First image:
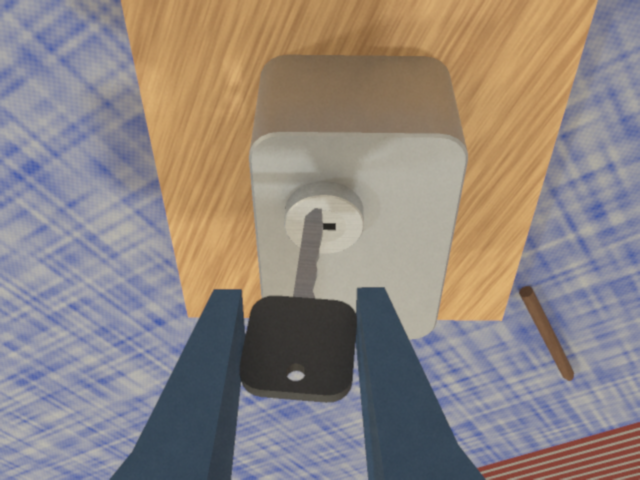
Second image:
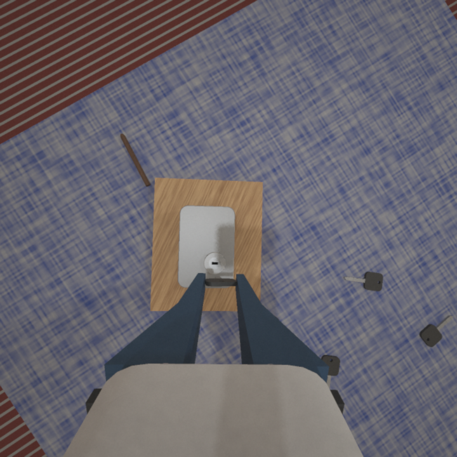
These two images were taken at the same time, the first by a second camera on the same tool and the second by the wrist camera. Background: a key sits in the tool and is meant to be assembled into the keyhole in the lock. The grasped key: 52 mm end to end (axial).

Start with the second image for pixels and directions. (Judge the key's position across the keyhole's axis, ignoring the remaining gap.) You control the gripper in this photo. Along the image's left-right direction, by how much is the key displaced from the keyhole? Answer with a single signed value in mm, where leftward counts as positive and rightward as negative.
-1.2 mm
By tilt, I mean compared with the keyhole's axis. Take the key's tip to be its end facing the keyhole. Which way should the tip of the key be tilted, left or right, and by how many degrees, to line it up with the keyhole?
Right, 4.9 degrees
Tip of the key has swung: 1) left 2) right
1
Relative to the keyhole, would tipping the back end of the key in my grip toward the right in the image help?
No
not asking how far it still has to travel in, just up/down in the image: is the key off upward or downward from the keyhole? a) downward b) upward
a
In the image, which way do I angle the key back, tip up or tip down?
Tip up
